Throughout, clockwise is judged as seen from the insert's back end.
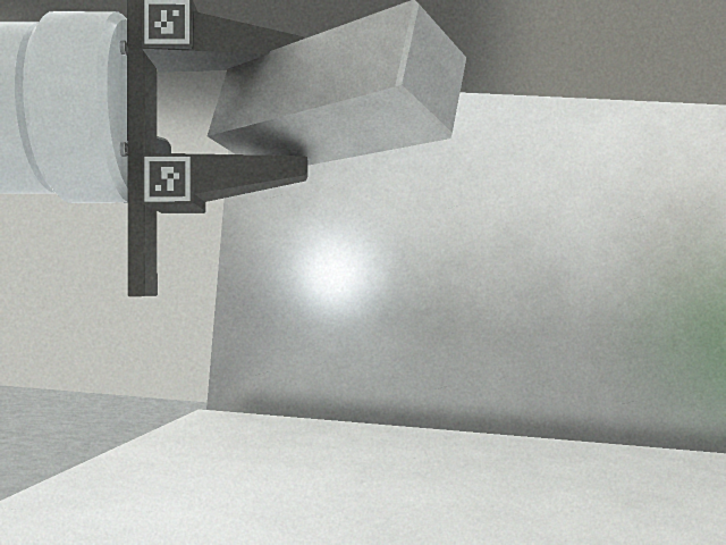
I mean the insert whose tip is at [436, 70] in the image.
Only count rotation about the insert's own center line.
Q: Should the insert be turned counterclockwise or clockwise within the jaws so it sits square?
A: Clockwise
